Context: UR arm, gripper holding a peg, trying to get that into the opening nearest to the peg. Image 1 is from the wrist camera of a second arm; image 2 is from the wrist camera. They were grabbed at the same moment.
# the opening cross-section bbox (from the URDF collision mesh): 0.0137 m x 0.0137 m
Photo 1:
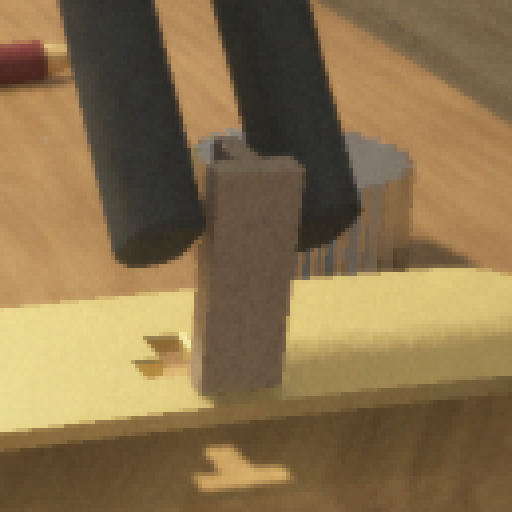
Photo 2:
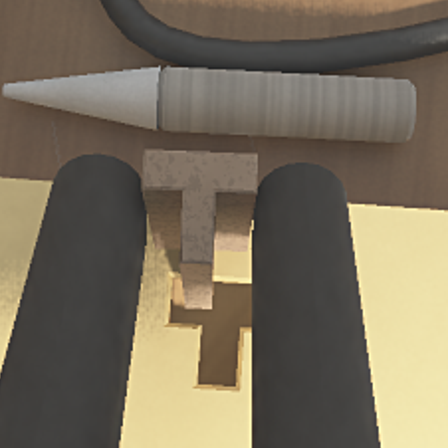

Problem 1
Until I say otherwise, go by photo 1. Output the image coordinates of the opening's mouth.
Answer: (179, 354)
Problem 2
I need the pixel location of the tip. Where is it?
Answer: (223, 371)
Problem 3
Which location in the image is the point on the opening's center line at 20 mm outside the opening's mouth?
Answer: (184, 220)
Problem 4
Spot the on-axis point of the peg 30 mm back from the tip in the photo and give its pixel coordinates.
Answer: (242, 170)
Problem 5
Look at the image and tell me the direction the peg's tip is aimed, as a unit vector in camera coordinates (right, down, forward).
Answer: [-0.05, 0.78, 0.62]
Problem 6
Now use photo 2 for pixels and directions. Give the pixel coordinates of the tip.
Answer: (200, 263)
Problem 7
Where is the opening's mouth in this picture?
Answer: (220, 332)
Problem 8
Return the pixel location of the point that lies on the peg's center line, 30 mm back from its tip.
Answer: (198, 212)
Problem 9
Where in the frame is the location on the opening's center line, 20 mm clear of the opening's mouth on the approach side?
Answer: (221, 328)
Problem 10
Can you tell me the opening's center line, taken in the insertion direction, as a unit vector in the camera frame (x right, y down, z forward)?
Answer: [-0.06, 0.11, 0.99]
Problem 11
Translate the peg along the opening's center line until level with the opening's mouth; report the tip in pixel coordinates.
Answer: (200, 263)
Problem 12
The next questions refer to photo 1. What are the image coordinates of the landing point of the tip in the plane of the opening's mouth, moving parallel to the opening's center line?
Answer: (223, 376)
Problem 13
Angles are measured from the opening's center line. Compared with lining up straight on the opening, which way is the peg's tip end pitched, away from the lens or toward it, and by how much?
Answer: Away from the lens, 5°
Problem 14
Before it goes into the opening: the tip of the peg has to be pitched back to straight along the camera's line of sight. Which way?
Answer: Toward the lens
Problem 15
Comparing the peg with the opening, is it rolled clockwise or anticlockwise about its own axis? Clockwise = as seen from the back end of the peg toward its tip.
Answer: anticlockwise
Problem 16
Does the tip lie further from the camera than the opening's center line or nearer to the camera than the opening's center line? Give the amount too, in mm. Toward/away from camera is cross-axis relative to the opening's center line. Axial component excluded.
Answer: nearer, 7.0 mm
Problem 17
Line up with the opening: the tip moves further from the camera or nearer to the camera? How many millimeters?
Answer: further, 7.0 mm
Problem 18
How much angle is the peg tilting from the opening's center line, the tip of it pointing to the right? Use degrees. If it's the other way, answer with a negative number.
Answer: -2
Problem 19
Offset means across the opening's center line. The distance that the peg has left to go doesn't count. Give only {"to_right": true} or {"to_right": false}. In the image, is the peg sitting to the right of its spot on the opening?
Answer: {"to_right": true}
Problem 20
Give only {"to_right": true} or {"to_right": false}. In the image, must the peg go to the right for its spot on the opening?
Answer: {"to_right": false}
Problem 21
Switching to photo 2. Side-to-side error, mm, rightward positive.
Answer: -2.6 mm
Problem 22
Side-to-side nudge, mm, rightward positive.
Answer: 2.6 mm
